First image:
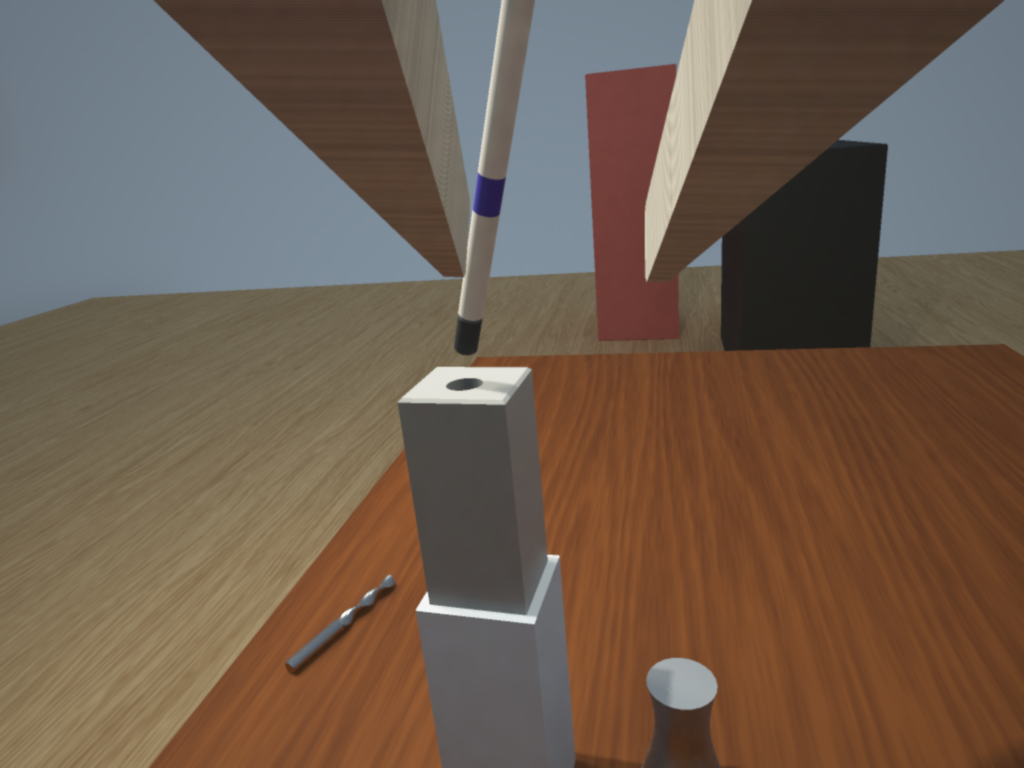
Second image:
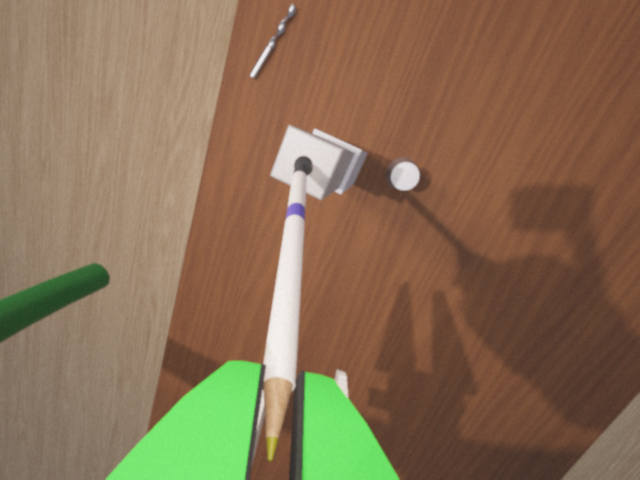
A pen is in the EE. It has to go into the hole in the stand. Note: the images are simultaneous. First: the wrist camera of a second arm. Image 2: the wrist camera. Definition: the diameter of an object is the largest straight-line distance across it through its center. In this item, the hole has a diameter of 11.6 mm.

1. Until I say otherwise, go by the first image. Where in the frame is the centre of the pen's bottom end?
(465, 350)
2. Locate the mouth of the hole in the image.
(464, 384)
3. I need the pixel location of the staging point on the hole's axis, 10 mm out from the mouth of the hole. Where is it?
(460, 353)
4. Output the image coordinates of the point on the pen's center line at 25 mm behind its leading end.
(476, 278)
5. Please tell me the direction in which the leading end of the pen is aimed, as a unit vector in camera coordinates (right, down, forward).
[-0.16, 0.78, 0.61]
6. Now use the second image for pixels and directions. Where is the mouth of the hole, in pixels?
(303, 166)
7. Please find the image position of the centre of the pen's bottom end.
(300, 168)
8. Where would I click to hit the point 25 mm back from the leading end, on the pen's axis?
(298, 188)
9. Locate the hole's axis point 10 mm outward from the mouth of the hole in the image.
(298, 166)
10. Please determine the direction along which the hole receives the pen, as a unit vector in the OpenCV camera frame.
[0.20, -0.26, 0.95]
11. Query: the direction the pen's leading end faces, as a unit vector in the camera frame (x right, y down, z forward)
[-0.01, -0.58, 0.82]
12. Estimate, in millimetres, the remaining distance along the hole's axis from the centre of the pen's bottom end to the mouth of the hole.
10.9 mm
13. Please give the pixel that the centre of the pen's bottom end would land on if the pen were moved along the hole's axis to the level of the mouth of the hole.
(305, 167)
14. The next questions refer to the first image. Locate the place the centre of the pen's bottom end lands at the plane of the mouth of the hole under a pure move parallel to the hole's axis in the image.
(469, 384)
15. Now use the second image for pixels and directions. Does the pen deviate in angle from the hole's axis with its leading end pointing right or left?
Left
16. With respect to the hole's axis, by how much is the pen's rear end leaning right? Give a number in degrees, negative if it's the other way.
+12
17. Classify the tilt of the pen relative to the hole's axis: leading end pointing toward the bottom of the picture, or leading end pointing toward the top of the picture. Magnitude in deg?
20° up
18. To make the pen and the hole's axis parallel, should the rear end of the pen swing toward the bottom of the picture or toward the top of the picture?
Up
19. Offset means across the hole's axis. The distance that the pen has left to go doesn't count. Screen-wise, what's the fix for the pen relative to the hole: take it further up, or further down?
Take it further up on the screen.
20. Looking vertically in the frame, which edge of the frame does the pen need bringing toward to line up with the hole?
The top edge
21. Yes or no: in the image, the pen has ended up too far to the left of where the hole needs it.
No
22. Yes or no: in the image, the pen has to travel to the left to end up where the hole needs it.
Yes
